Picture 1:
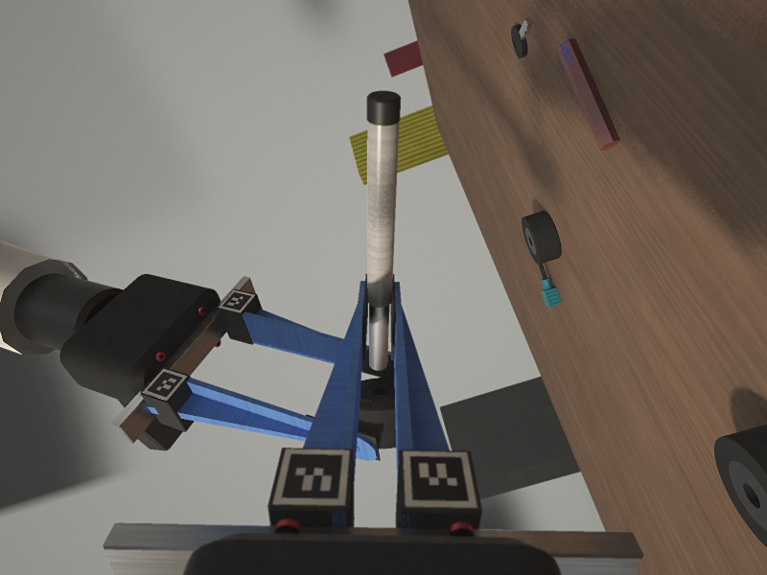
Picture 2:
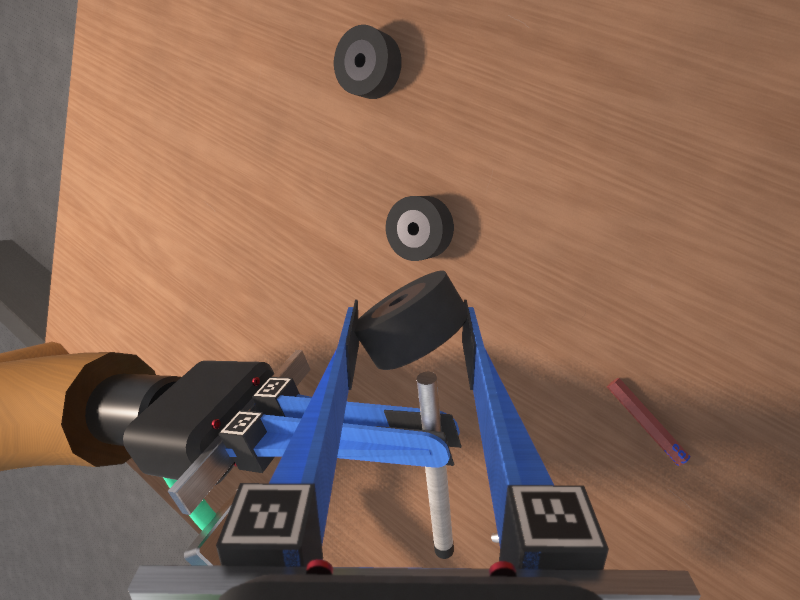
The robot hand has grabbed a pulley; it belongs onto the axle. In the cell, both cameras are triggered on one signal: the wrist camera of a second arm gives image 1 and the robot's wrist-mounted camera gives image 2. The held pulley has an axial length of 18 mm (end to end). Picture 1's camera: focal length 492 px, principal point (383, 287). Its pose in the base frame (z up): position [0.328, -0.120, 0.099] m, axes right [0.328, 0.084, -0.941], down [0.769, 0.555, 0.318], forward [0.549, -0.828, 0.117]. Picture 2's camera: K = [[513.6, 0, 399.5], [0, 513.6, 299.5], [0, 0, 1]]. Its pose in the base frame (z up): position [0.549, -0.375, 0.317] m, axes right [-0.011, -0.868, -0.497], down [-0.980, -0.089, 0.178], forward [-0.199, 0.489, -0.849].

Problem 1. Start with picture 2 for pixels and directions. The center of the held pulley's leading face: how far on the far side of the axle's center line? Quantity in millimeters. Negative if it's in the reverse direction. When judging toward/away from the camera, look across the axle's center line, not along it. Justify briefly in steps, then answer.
Picture 2: leading end at (422, 338), axle at (426, 378)
Picture 1: leading end at (381, 391), axle at (378, 363)
Let g be the gap along the axis, d the offset away from picture 2's camera, and s the offset to the right in picture 2
s ≈ 0.0 mm
In picture 2 it looks 15.4 mm out along the axis: 0.76 g + 0.64 d = 15.4
In picture 1 it looks 2.1 mm across the axis (right is positive): 0.91 d + 0.4 s = 2.1
Solving: g = 18.3 mm, d = 2.3 mm
Answer: 2.3
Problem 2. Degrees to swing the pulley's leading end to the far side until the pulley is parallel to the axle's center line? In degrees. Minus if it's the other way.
18
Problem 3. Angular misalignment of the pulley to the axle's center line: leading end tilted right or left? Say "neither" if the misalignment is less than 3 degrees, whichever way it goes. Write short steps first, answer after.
Leading end at (422, 338)
10 mm back along its center line: (409, 317)
If it were straight, that would be at (420, 317)
The difference has a component of 11.0 px left
At about 2.58 px/mm, that's 11.0 / 2.58 = 4.3 mm
Its back end leans asin(4.3 / 10) = 25° that way, so its leading end points right
Answer: Right
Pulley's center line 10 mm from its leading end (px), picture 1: (383, 411)
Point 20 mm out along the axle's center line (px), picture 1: (377, 392)
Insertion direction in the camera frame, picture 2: [0.11, 0.85, 0.52]
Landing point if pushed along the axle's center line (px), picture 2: (426, 374)
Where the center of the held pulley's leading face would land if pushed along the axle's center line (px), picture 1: (382, 365)
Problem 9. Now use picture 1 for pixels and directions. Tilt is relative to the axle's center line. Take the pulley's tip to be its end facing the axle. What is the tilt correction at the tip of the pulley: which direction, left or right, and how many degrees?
Right, 5°
